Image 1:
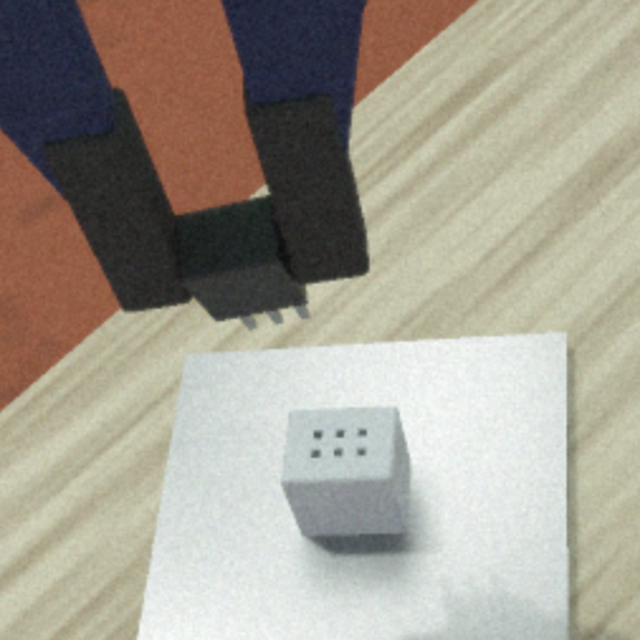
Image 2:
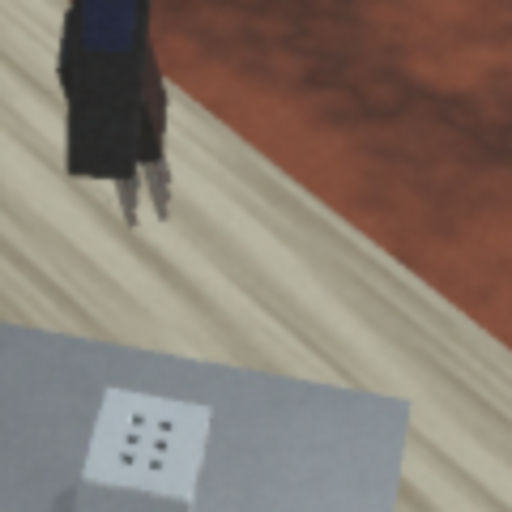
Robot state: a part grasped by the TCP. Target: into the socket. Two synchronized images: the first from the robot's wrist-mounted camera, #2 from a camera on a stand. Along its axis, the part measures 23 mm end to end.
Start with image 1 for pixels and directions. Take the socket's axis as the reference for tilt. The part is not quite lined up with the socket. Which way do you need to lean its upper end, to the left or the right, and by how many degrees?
To the right, 7.4°

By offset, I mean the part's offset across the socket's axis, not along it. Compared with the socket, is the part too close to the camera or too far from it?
Too close

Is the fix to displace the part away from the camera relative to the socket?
Yes

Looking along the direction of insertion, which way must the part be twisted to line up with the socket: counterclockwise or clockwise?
clockwise

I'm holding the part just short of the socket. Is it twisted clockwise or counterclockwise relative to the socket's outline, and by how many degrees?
Counterclockwise, 7.5 degrees.

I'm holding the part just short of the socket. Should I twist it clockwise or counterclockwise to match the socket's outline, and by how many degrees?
Clockwise, 7.5 degrees.

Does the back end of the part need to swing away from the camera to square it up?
Yes

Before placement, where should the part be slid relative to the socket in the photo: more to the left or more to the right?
It should be slid more to the right.

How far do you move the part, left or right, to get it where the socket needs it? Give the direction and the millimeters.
2.2 mm right

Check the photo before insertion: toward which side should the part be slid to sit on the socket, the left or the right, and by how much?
The right, 2.2 mm
